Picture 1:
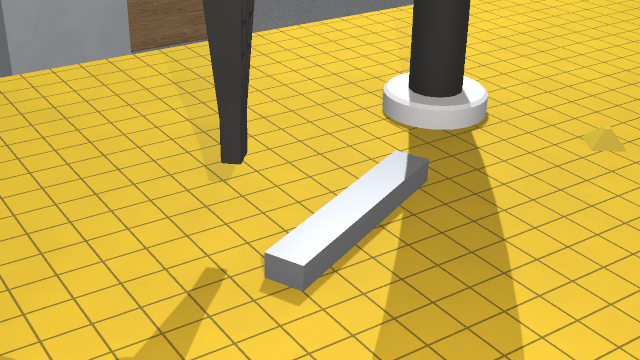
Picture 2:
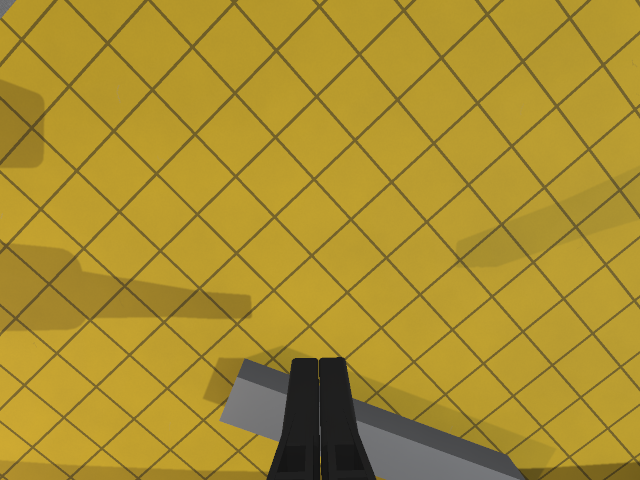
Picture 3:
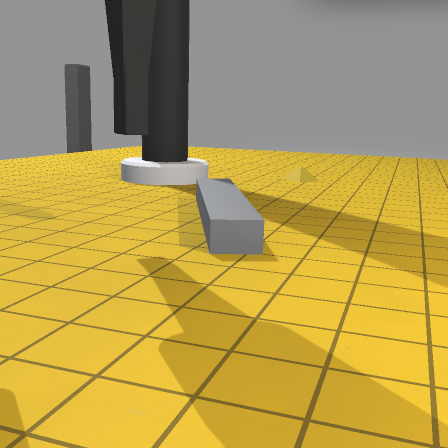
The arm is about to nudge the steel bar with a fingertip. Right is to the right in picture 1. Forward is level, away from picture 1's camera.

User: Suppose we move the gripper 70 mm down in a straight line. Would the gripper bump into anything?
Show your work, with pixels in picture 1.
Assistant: Path of the gripper's tip: (234, 157) to (237, 254)
Height above the table: 57 mm to -12 mm
After 58 mm, a finger hits the table at (248, 231).
Answer: Yes
